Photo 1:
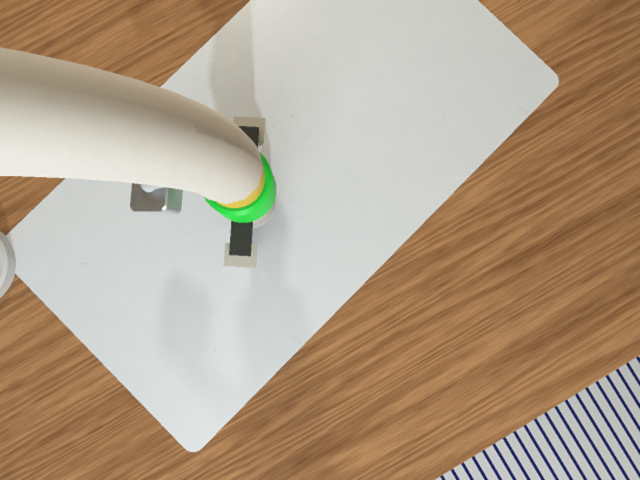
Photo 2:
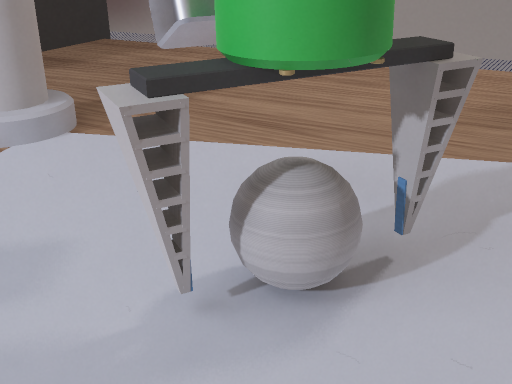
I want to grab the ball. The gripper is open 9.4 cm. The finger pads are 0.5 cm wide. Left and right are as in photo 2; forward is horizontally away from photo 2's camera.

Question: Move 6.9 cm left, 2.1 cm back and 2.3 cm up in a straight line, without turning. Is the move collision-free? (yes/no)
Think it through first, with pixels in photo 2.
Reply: Path of the gripper's tip: (301, 258) to (112, 233)
Height above the table: 1.0 cm to 3.3 cm
After 2.5 cm, a finger hits the ball at (351, 206).
Answer: no
